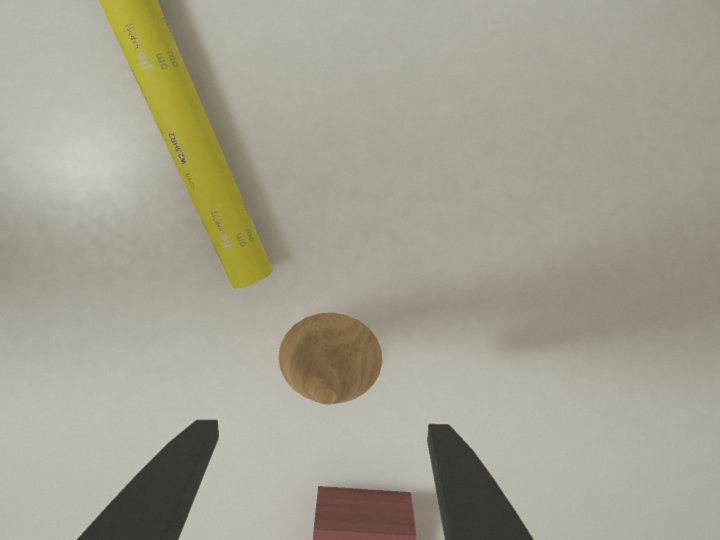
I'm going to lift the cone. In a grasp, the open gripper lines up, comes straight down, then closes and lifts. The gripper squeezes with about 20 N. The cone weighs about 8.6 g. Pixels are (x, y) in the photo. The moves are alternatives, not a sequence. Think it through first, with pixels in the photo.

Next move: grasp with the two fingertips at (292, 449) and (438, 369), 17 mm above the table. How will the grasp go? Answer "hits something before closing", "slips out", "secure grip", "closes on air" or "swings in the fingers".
Way in: clear.
Between the pads: nothing. They close 4 mm to the side of it.
Answer: closes on air

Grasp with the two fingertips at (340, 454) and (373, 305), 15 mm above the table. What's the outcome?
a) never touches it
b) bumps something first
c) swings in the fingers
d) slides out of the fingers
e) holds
Way in: clear.
The fingers overlap it by 6 mm from their tips.
They meet a corner or a slope.
That's too steep for friction to hold.
Answer: d
